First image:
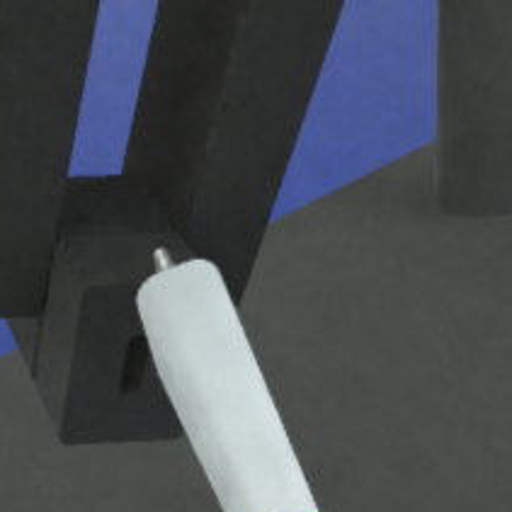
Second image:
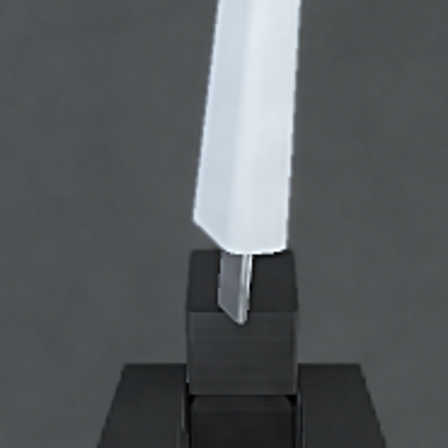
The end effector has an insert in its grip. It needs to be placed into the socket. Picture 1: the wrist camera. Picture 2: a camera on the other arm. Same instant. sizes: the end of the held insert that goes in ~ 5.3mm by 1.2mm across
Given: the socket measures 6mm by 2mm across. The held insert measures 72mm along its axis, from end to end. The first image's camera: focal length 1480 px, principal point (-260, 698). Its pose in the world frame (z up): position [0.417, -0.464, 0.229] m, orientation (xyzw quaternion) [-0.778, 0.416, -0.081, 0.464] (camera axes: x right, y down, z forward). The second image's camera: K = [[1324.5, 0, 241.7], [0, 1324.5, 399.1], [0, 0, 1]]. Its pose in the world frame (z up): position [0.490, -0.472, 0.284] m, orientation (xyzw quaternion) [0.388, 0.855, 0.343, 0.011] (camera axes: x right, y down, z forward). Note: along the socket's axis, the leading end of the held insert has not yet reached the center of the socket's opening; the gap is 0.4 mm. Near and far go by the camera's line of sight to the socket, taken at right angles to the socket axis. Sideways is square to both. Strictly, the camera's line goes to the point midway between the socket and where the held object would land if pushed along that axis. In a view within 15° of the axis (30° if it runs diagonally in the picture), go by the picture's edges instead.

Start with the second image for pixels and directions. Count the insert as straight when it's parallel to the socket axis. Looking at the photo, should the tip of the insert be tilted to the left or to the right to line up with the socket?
To the right.
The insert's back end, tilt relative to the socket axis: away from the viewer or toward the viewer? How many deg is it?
Away, 1°
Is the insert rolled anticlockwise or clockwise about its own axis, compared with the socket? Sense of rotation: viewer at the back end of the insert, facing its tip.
Anticlockwise
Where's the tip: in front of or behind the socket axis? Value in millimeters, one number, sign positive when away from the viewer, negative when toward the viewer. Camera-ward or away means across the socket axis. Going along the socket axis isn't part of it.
-9
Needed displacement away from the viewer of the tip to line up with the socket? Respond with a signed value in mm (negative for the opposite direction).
9
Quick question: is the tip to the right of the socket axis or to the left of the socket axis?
Left
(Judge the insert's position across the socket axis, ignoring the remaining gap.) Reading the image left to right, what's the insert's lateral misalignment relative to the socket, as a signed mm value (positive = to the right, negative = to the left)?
-1 mm
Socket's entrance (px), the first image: (134, 366)
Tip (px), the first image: (166, 275)
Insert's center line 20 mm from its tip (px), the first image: (223, 403)
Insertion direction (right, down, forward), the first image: [-0.08, -0.66, 0.74]
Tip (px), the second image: (231, 312)
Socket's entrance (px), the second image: (242, 279)
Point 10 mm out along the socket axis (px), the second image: (242, 188)
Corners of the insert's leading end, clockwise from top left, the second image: (215, 301), (226, 300), (248, 322), (237, 324)
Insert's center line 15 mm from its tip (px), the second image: (244, 166)
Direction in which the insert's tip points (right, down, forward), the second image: [-0.08, 0.87, 0.49]
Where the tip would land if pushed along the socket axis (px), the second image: (231, 316)
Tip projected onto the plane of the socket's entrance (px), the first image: (164, 272)
